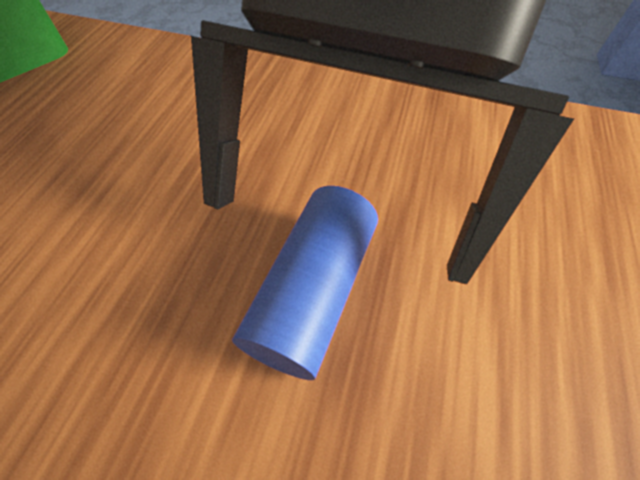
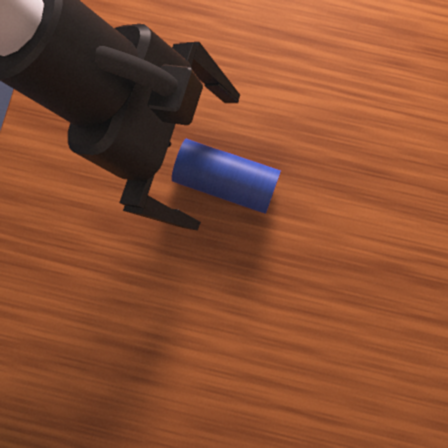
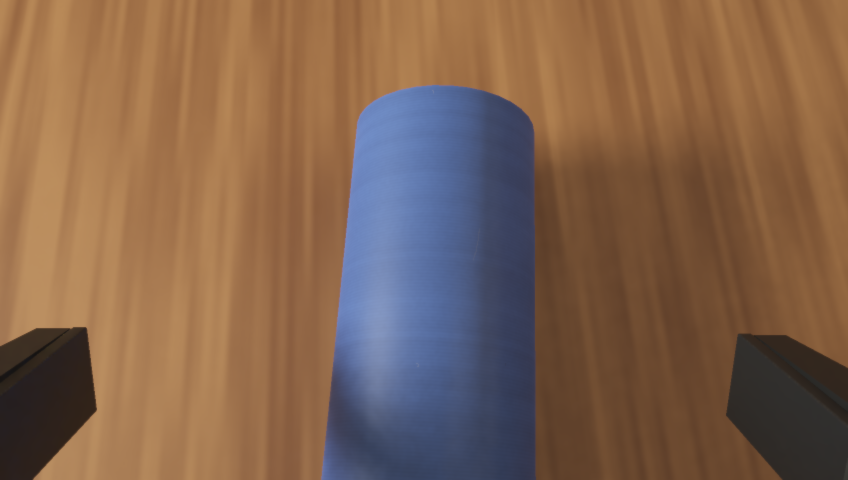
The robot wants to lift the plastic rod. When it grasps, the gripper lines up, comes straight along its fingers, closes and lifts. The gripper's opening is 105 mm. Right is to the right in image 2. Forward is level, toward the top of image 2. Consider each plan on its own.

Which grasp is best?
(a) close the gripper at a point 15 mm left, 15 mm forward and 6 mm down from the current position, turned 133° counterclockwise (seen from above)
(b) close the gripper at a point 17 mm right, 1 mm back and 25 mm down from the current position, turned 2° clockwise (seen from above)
(b)
